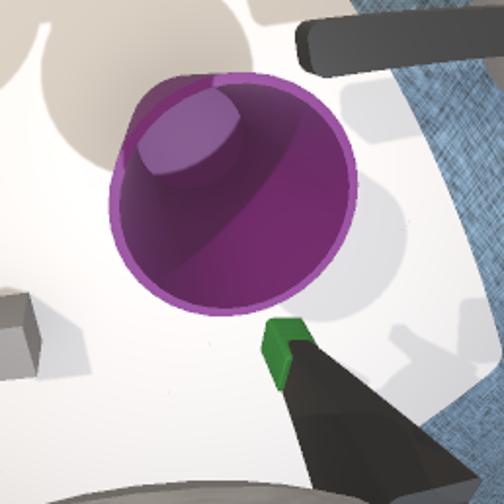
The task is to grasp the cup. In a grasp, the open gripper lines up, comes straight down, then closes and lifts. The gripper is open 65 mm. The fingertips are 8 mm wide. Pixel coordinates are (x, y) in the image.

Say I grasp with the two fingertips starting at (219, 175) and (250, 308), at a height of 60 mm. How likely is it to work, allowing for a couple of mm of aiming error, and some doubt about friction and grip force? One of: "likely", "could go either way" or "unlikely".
likely
